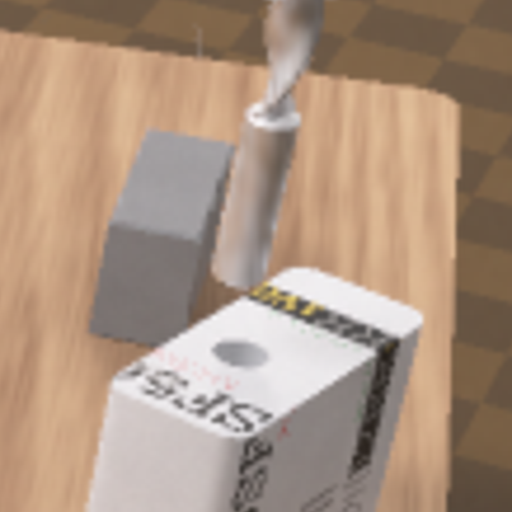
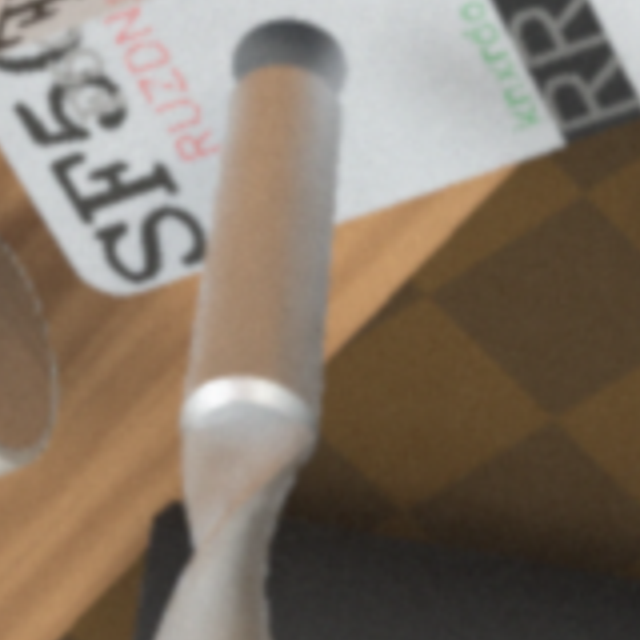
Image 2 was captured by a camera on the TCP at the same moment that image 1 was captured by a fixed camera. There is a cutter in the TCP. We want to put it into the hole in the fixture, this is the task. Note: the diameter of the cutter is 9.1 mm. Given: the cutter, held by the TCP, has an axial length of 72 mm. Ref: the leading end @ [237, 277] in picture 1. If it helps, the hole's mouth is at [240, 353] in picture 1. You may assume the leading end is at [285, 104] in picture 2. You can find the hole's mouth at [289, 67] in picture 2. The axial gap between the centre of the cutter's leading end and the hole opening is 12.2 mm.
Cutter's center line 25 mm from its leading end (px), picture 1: [265, 150]
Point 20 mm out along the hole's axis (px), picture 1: [262, 251]
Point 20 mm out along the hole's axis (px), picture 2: [278, 229]
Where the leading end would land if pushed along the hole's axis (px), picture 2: [292, 12]
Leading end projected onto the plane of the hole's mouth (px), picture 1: [224, 338]
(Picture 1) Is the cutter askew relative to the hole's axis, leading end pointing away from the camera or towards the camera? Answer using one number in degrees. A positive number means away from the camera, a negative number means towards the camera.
4
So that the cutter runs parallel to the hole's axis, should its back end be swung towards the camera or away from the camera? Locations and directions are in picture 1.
Away
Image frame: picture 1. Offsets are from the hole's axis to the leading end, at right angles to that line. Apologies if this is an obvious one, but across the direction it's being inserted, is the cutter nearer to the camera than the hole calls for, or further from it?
further
